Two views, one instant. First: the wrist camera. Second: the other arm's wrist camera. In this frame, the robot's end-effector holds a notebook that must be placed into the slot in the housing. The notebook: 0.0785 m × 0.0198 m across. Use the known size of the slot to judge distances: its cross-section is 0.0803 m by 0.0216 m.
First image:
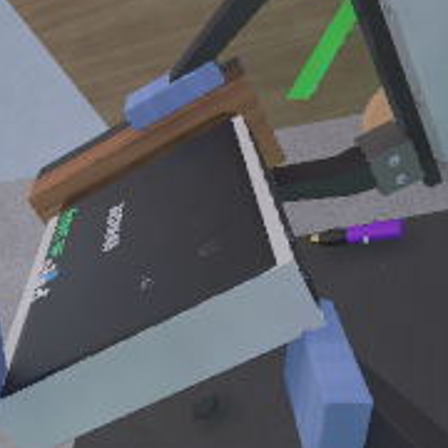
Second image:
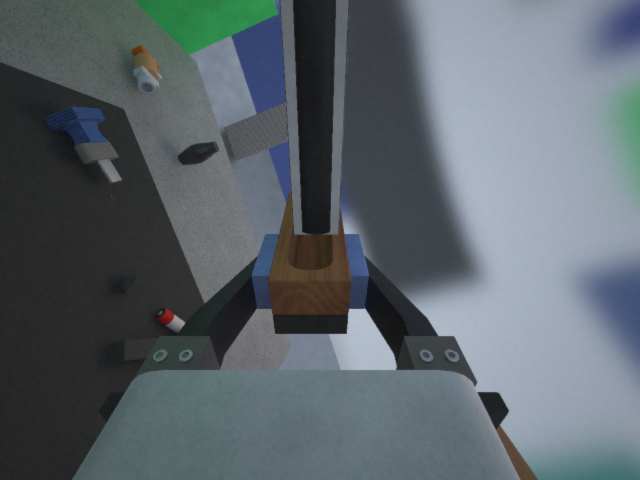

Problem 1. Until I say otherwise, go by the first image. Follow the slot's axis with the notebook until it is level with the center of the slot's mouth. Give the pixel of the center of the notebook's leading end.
(155, 171)

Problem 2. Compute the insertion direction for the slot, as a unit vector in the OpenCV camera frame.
[-0.02, -0.54, 0.84]

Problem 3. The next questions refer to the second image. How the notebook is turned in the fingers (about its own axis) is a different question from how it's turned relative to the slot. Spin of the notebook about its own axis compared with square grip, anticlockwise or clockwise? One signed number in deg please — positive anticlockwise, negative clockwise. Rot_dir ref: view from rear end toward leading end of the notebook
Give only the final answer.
29

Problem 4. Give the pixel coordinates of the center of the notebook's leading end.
(317, 196)

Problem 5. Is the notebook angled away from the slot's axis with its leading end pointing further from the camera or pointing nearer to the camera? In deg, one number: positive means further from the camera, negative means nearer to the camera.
0

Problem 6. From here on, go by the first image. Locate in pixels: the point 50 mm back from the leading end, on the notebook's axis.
(153, 253)

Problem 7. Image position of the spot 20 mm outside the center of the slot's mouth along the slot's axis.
(154, 200)

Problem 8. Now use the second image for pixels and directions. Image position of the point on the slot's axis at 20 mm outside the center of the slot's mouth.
(311, 191)

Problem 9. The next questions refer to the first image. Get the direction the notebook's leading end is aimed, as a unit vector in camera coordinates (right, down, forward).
[-0.01, -0.54, 0.84]

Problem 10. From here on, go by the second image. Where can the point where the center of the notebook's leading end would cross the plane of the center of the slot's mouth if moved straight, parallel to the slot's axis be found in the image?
(317, 226)

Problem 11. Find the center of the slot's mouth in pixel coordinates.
(312, 224)

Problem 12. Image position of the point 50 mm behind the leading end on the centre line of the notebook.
(316, 86)

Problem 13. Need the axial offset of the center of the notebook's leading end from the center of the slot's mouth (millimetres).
18.5 mm

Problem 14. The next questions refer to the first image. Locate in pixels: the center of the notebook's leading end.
(155, 190)

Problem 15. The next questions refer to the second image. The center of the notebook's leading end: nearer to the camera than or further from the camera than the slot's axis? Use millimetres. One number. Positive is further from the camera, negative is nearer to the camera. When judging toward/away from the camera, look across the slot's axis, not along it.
-1.9

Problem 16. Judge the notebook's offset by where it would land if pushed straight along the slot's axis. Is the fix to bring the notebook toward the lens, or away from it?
Away from the lens, 1.9 mm.

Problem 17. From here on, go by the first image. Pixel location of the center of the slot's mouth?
(155, 180)

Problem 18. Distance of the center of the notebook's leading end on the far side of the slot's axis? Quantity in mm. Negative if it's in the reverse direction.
-3.4
